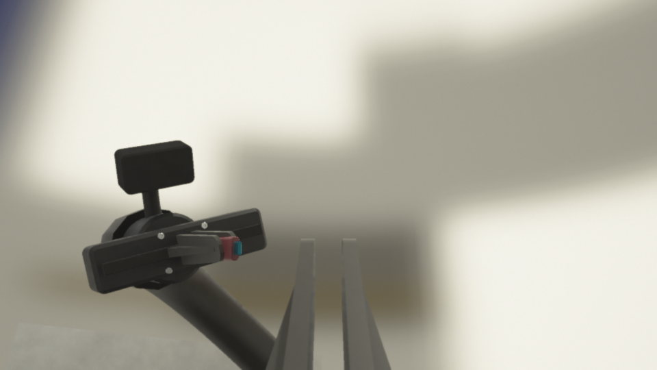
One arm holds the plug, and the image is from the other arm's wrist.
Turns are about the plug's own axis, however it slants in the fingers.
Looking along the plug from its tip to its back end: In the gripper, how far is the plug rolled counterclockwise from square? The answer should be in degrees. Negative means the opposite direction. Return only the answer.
-15
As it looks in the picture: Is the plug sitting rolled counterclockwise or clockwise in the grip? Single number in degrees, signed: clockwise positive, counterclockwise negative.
15
